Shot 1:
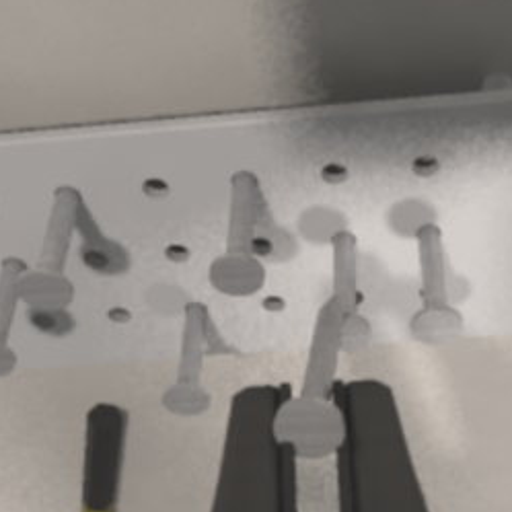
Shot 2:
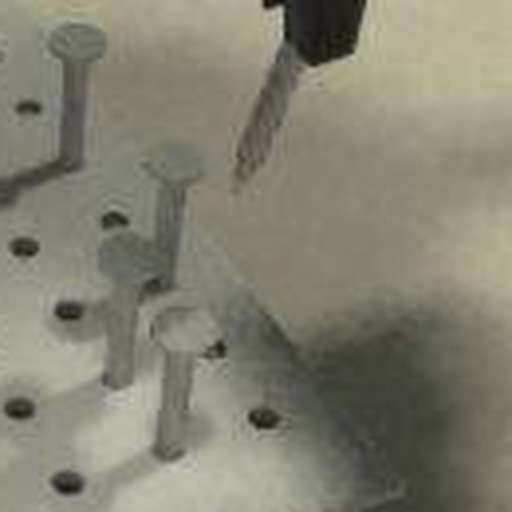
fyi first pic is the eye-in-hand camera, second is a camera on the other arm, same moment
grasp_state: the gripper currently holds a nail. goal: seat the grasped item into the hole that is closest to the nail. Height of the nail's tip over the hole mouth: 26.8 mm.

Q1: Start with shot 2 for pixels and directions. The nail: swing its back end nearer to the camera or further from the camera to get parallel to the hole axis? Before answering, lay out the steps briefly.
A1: If it were straight, the nail would be seen about 52° from end-on
It's seen about 66° from end-on
Its back end leans 66 - 52 = 14° further from the camera, so its tip points nearer to the camera
Answer: Nearer
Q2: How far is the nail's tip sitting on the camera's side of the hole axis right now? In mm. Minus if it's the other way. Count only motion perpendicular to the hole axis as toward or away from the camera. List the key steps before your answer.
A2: Shot 2: tip at (235, 193), hole at (210, 348)
Shot 1: tip at (335, 296), hole at (334, 173)
Let g be the gap along the axis, d the offset away from shot 2's camera, and s the offset to the right in shot 2
s ≈ 0.0 mm
In shot 2 it looks 19.7 mm out along the axis: 0.73 g + 0.68 d = 19.7
In shot 1 it looks 17.1 mm out along the axis: 0.64 g - 0.37 d - 0.67 s = 17.1
Solving: g = 26.8 mm, d = 0.2 mm
Answer: -0.2
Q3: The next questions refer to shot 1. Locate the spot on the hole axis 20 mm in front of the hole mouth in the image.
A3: (334, 262)
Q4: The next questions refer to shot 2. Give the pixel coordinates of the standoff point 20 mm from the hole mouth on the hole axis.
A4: (228, 235)
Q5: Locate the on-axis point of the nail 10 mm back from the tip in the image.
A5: (264, 122)
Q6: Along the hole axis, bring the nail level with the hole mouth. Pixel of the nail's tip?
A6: (210, 348)
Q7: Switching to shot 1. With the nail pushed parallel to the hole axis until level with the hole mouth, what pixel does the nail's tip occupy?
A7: (334, 173)
